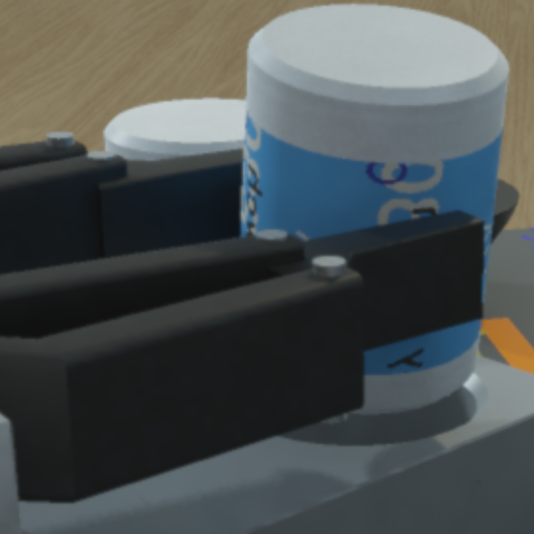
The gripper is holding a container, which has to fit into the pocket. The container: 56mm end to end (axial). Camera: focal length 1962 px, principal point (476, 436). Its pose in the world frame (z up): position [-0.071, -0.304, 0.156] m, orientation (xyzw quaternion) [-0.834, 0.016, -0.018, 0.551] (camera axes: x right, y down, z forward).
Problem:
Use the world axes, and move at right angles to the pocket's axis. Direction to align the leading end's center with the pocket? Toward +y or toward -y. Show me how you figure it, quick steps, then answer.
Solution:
Move to the right ≈ 0.3 mm, along [1.00, 0.01, 0.00]
Move away from the viewer ≈ 11.8 mm, along [-0.01, 1.00, 0.00]
y: 0.3 × 0.01 + 11.8 × 1.0 = 11.8 mm
=> +y

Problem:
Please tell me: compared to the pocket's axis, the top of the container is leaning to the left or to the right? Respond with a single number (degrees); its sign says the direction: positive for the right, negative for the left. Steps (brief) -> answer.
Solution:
Leading end at (356, 359)
50 mm back along its center line: (377, 82)
If it were straight, that would be at (353, 68)
The difference has a component of 24.1 px to the right
At about 6.28 px/mm, that's 24.1 / 6.28 = 3.8 mm
Its top leans asin(3.8 / 50) = 4° that way, so its leading end points to the left
=> 4

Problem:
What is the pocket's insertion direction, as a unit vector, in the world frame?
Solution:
[0.00, 0.00, -1.00]

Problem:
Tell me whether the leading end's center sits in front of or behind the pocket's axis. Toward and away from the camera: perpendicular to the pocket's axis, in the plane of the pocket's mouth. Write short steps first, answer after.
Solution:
Leading end at (356, 359), pocket at (358, 394)
Gap along the axis ≈ 11.2 mm
Pushed straight in, it lands at (357, 419)
Its miss has a component of 25.5 px toward the viewer
Scale that way ≈ 2.15 px/mm
Offset = 25.5 / 2.15 = 11.9 mm
=> In front

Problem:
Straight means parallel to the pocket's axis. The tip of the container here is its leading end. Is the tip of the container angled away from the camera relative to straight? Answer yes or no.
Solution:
yes

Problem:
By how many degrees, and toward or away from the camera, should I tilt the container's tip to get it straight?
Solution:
8 degrees, toward the camera.

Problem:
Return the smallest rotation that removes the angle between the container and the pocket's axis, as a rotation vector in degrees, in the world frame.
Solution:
[-8, -5, 0]

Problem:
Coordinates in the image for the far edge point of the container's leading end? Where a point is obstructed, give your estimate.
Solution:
(357, 309)

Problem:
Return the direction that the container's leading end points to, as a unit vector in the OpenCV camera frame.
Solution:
[-0.10, 0.86, 0.51]

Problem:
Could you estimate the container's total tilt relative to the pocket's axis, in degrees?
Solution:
9
